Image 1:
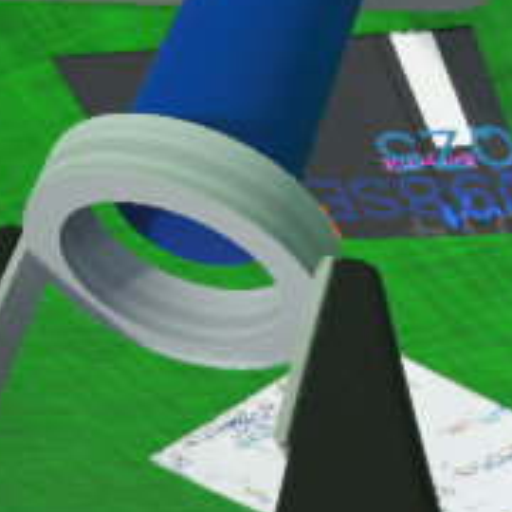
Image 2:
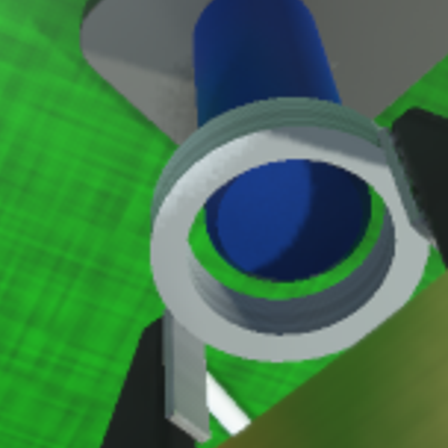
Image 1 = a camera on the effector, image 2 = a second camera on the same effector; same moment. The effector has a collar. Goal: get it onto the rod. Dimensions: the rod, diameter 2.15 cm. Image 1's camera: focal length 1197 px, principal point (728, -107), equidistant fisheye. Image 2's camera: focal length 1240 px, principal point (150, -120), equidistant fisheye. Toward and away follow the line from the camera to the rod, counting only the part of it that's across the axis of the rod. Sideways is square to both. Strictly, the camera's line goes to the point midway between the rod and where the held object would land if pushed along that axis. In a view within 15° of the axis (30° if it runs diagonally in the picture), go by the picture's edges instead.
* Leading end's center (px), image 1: (192, 220)
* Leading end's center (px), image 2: (285, 216)
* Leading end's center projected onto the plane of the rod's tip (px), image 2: (284, 216)
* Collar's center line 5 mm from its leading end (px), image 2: (289, 237)

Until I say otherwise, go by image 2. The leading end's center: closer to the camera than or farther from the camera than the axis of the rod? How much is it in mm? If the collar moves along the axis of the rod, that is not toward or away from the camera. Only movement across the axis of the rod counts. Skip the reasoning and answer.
0.7 mm closer
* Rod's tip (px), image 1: (189, 214)
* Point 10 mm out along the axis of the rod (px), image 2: (298, 262)
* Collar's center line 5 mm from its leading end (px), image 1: (178, 256)
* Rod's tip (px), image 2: (290, 219)
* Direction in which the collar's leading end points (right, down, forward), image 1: [0.00, -0.58, 0.81]
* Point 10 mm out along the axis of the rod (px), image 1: (162, 287)
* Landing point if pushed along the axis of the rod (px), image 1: (192, 219)
